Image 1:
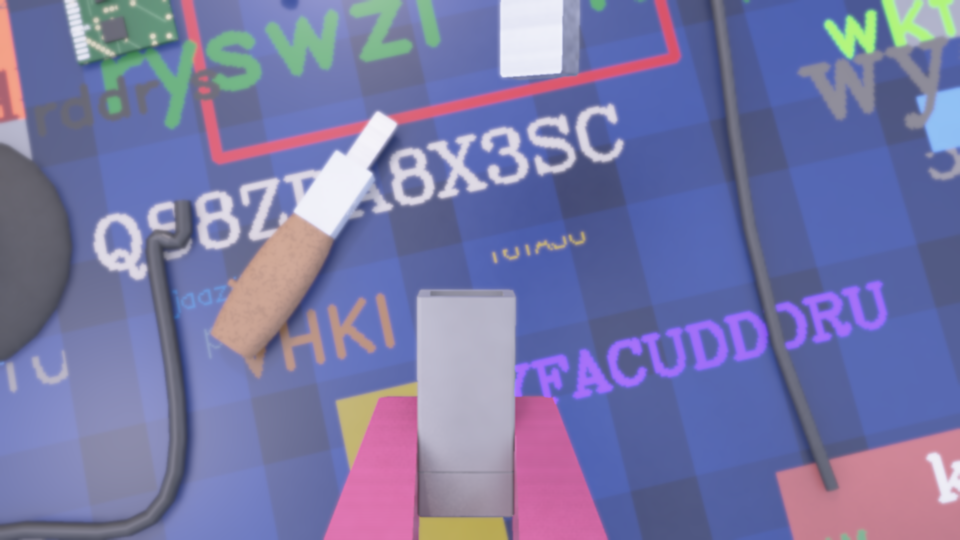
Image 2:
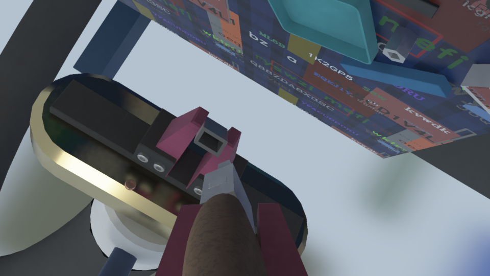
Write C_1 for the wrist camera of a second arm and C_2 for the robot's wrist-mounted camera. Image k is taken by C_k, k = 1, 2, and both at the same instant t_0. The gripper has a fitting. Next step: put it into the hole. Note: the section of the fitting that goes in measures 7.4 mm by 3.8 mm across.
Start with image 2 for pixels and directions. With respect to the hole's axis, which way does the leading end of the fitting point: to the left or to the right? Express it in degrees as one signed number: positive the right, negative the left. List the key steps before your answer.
Leading end at (228, 172)
50 mm back along its center line: (228, 241)
If it were straight, that would be at (228, 241)
The difference has a component of 0.0 px to the right
At about 4.97 px/mm, that's 0.0 / 4.97 = 0.0 mm
Its back end leans asin(0.0 / 50) = 0° that way
Answer: 0
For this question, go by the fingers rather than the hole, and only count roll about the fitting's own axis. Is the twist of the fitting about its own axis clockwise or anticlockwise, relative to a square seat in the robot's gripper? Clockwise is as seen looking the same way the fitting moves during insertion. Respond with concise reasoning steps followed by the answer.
Across its leading end, its midline runs from (222, 174) to (233, 170)
Square in the fingers, that would run from (222, 172) to (234, 172)
So it's rolled about 22° anticlockwise
Answer: Anticlockwise
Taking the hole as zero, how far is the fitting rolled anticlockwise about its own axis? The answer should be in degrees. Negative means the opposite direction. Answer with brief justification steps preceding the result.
Across its leading end, its midline runs from (222, 174) to (233, 170)
Matched to the hole, that would run from (225, 177) to (231, 167)
So it's rolled about 35° clockwise
Answer: -35
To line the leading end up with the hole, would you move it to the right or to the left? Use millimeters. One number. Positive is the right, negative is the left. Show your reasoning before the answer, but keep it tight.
Leading end at (228, 172), hole at (210, 142)
Gap along the axis ≈ 23.2 mm
Pushed straight in, it lands at (228, 154)
Its miss has a component of 17.4 px to the right
Scale that way ≈ 2.79 px/mm
Offset = 17.4 / 2.79 = 6.2 mm
Answer: -6.2
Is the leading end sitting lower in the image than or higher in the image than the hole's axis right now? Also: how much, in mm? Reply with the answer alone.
Lower, 4.5 mm
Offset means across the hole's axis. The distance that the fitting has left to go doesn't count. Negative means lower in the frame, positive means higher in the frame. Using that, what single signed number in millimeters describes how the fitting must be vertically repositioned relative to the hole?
+4.5 mm
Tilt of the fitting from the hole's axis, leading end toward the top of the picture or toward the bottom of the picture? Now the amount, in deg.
0°
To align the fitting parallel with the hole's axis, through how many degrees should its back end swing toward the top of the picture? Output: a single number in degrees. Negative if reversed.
0
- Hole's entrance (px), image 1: (466, 293)
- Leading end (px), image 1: (539, 76)
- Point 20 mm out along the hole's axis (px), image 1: (466, 107)
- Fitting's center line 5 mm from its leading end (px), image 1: (539, 28)
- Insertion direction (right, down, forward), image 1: [0.00, 0.99, 0.10]
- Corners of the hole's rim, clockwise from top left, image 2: (204, 131), (223, 142), (217, 152), (198, 141)
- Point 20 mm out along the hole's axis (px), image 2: (208, 155)
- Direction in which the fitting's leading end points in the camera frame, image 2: [-0.04, -0.21, 0.98]
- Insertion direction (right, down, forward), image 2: [-0.04, -0.21, 0.98]
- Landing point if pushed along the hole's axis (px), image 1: (537, 294)
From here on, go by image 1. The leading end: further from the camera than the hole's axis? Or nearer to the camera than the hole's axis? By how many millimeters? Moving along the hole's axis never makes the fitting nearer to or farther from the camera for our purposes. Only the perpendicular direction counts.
Nearer, 0.1 mm
